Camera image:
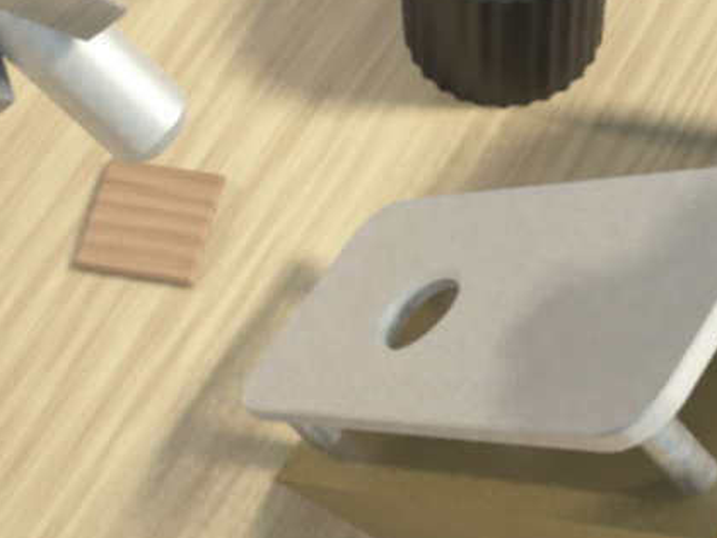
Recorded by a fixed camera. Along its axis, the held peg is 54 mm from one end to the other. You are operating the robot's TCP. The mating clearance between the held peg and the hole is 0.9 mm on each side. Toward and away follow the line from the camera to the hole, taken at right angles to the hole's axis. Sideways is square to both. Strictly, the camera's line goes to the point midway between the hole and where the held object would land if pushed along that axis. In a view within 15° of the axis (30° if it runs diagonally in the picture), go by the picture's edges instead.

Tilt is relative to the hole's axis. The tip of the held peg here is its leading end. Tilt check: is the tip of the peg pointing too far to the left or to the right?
right

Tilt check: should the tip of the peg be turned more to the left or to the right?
left

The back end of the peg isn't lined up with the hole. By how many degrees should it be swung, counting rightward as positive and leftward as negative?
+2°

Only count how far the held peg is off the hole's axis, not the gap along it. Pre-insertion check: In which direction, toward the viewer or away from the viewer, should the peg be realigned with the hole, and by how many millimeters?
Away from the viewer, 13.7 mm

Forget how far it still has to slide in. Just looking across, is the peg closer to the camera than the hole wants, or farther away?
closer

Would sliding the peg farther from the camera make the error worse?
No

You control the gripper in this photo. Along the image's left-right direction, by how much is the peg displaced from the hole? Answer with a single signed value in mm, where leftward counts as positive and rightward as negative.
+7.7 mm
